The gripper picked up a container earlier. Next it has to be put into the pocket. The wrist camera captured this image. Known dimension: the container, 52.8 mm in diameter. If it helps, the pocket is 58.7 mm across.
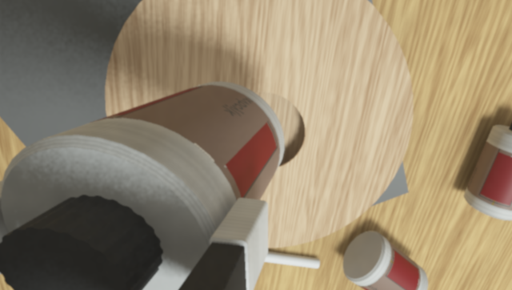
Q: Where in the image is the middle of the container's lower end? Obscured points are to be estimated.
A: (230, 137)

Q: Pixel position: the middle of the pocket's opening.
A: (265, 132)

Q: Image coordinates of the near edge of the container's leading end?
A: (234, 86)

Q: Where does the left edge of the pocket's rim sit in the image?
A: (222, 126)

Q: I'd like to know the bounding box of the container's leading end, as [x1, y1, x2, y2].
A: [180, 85, 281, 182]

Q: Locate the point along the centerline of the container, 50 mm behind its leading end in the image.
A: (172, 187)

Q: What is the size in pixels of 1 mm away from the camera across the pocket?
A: 1.3

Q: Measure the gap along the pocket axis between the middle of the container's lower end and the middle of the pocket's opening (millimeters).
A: 71 mm

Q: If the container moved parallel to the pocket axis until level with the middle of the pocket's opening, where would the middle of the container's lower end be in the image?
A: (240, 104)

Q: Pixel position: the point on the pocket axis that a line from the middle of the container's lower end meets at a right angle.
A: (265, 175)

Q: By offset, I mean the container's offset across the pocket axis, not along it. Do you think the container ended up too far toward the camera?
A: Yes

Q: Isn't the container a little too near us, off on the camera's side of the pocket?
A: Yes
